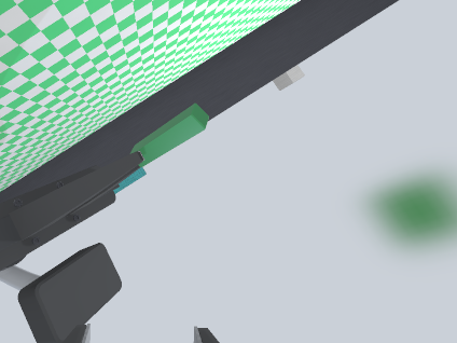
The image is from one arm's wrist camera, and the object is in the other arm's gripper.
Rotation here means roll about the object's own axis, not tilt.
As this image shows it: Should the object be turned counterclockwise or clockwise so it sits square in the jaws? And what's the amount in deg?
clockwise, 28°
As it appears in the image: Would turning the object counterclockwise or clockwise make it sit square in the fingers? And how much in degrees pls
clockwise, 28°
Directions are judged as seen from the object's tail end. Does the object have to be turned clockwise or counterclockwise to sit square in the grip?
counterclockwise
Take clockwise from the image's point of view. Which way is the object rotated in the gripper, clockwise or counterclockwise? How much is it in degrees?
counterclockwise, 28°
